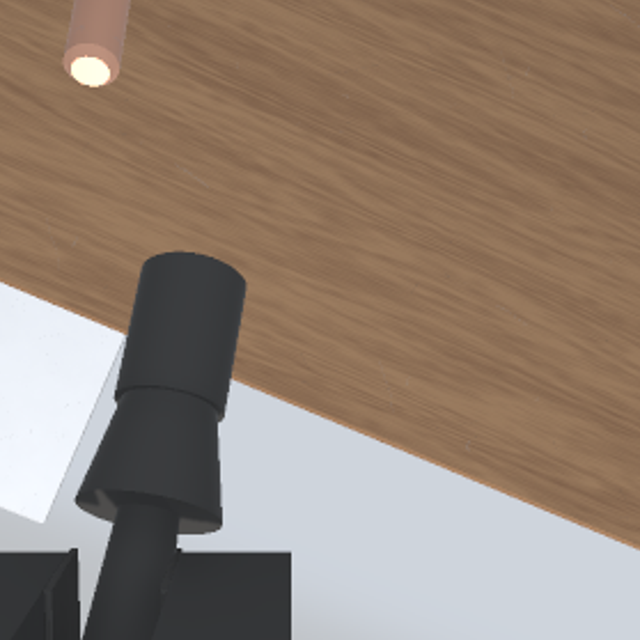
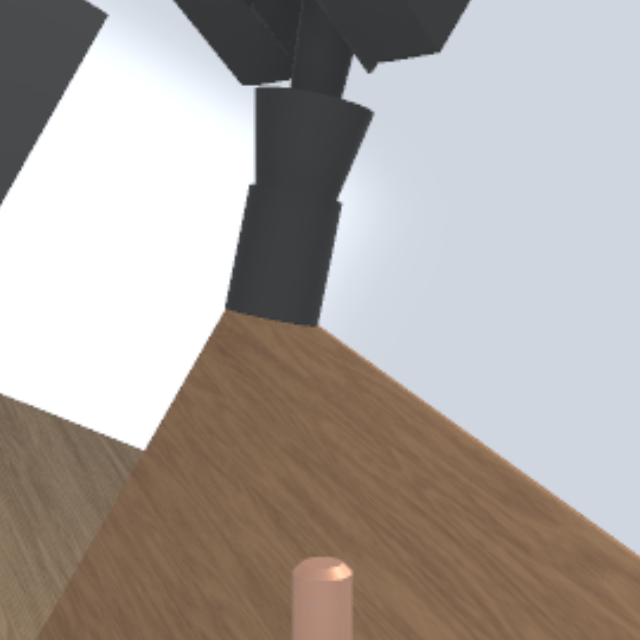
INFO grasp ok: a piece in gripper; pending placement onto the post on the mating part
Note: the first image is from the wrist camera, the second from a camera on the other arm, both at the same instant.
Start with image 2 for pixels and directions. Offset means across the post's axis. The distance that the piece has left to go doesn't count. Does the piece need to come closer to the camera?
Yes.
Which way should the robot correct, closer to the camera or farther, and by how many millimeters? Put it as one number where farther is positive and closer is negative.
-15.3 mm
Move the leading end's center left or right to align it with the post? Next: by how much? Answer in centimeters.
Right, 0.67 cm
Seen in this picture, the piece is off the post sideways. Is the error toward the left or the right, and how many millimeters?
Toward the left, 6.7 mm
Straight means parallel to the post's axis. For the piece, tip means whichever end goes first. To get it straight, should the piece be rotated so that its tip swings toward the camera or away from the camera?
Away from the camera
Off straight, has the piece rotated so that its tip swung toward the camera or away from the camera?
Toward the camera
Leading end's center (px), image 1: (194, 276)
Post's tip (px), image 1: (90, 71)
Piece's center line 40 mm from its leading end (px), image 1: (132, 596)
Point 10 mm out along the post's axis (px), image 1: (81, 125)
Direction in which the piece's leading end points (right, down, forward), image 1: [0.14, -0.91, 0.39]
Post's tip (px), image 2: (322, 562)
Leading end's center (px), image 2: (271, 317)
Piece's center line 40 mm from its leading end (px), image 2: (327, 35)
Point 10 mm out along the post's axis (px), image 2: (322, 483)
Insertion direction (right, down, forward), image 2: [0.00, 1.00, 0.03]
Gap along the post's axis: 2.98 cm
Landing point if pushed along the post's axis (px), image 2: (271, 530)
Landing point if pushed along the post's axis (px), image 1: (210, 104)
